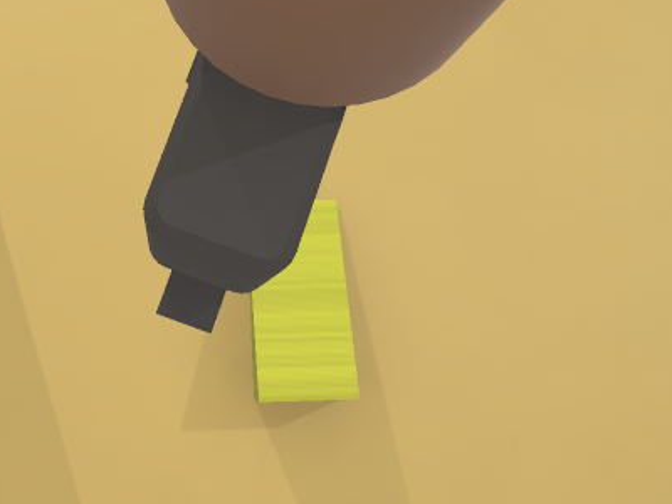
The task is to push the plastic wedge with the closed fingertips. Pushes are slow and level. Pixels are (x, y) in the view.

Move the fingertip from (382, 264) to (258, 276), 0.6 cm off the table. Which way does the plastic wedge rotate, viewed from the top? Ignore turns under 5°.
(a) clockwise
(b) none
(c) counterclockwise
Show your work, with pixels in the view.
In the view, it goes mostly left.
The center of mass is at (299, 323).
The push's line passes above the center of mass.
Pushing left, above the center of mass, turns it counterclockwise.
Answer: c
